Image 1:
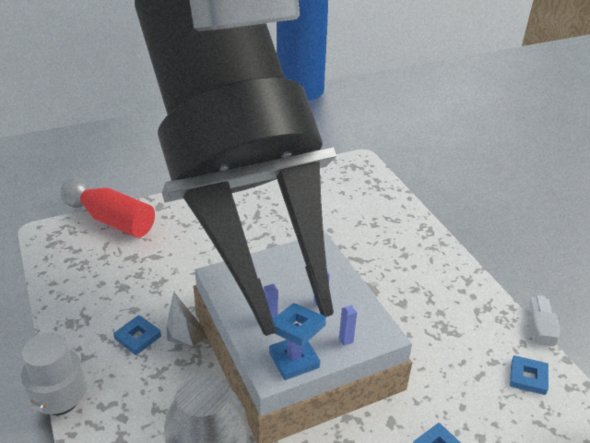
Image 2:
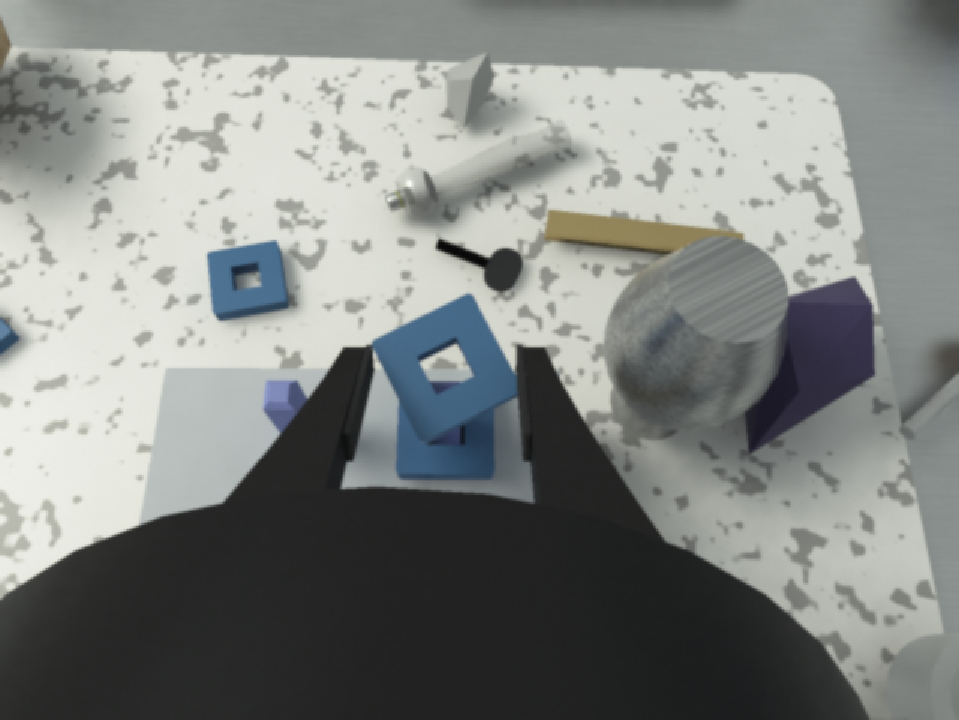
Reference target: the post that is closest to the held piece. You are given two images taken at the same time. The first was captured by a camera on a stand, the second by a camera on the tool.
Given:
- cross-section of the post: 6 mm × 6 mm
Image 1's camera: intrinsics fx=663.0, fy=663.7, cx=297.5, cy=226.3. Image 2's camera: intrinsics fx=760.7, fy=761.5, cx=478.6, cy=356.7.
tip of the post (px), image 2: (444, 393)

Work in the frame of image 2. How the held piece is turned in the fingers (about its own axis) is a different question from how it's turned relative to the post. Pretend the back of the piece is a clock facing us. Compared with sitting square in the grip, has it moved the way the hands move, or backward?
It has moved backward, 27°.

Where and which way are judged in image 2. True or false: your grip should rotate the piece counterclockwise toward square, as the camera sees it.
False
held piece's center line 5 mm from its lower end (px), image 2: (446, 365)
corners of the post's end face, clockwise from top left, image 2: (434, 384), (453, 384), (453, 402), (434, 402)
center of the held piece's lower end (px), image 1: (297, 328)
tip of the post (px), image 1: (295, 326)
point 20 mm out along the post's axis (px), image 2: (441, 352)
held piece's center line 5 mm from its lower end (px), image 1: (297, 320)
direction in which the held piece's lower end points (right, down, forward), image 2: [0.00, 0.22, 0.98]
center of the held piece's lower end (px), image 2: (447, 371)
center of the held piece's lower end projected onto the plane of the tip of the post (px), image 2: (447, 376)

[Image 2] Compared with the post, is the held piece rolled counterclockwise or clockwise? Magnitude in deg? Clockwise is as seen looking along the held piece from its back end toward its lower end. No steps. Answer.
counterclockwise, 27°

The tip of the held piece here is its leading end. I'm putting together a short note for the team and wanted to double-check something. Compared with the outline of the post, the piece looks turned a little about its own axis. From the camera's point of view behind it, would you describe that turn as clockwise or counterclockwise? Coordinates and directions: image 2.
Counterclockwise

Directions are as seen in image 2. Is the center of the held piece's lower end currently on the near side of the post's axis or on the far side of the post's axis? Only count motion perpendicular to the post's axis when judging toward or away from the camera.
far side

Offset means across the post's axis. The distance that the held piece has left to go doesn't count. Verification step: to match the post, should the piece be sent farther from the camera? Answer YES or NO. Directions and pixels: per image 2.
NO
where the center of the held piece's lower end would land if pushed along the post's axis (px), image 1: (297, 331)
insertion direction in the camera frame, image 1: [-0.03, 0.77, 0.63]
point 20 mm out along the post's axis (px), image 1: (296, 298)

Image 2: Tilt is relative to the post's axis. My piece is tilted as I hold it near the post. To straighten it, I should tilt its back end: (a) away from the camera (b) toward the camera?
a

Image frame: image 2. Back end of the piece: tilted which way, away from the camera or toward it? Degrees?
Toward the camera, 10°
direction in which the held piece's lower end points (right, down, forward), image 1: [0.03, 0.87, 0.49]

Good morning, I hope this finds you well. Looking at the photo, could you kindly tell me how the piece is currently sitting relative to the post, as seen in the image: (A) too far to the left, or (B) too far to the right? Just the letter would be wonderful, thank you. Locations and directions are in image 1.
B

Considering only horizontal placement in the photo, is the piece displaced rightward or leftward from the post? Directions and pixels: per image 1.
It's displaced rightward.
